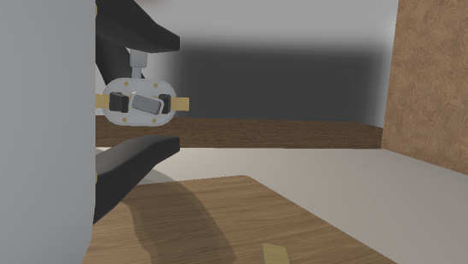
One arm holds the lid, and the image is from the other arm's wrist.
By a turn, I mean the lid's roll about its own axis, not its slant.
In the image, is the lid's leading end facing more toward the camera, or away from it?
Toward
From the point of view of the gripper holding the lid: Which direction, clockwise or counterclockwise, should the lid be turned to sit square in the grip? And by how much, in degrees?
15 deg clockwise
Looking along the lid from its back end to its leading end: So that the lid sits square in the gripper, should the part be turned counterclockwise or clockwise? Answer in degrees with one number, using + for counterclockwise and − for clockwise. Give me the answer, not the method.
-15
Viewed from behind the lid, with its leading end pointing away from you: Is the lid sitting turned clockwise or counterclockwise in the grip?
Counterclockwise
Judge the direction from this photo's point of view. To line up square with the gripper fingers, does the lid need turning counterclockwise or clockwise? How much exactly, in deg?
15 deg counterclockwise
